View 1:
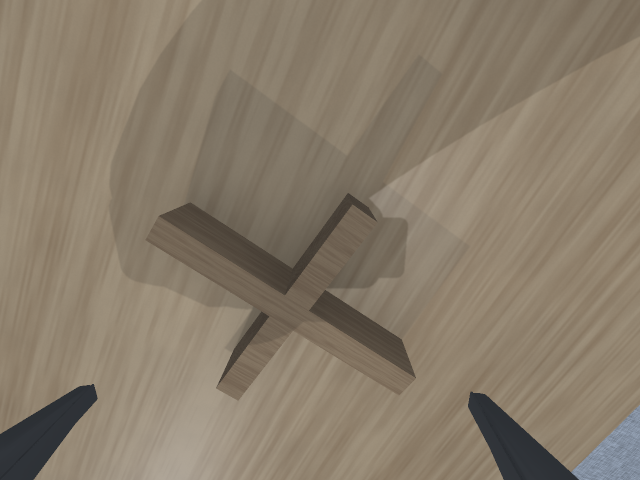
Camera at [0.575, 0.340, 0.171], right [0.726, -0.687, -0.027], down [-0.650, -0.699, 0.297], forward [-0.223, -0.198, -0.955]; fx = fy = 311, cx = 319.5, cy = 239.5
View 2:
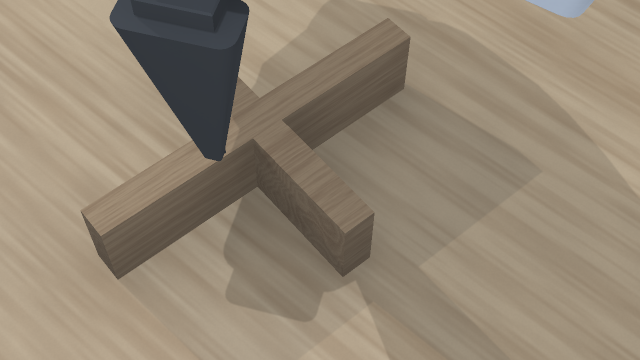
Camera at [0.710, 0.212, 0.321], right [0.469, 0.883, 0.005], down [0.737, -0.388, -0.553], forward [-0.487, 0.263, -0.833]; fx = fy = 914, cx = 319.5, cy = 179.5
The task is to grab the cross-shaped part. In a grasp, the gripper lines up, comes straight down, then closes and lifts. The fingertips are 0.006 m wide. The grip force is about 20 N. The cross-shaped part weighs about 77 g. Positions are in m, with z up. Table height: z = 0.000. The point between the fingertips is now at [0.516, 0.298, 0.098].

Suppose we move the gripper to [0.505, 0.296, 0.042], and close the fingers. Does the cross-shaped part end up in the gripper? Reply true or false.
false

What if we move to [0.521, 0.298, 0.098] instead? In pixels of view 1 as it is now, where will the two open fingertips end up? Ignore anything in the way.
[105, 382] and [483, 389]

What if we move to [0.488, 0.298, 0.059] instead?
[122, 359] and [375, 363]

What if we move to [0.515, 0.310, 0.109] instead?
[20, 397] and [456, 406]

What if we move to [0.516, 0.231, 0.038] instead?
[283, 381] and [496, 385]
